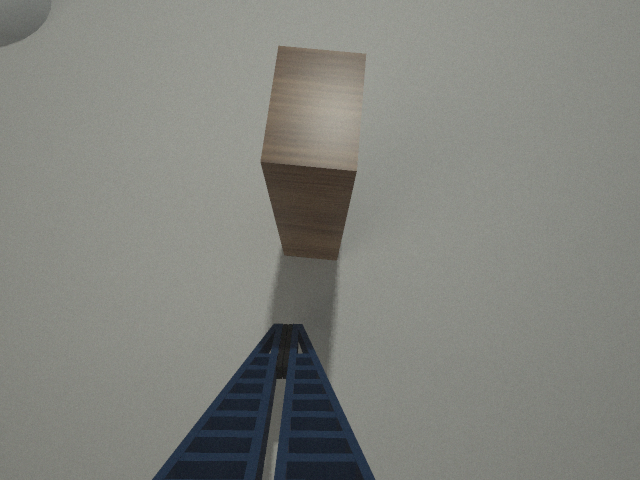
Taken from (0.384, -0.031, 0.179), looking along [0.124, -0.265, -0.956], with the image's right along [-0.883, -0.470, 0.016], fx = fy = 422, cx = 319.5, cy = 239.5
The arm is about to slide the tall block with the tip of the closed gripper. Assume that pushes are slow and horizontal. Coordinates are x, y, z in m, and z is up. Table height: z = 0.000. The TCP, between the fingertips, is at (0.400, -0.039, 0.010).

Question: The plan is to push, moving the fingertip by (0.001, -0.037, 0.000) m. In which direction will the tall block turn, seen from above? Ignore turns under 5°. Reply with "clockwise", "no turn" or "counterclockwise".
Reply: counterclockwise

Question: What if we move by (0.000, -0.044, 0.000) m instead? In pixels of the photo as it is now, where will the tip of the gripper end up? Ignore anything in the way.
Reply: (339, 236)

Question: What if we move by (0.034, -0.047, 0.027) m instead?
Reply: (265, 166)

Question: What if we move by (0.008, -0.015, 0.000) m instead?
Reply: (288, 285)
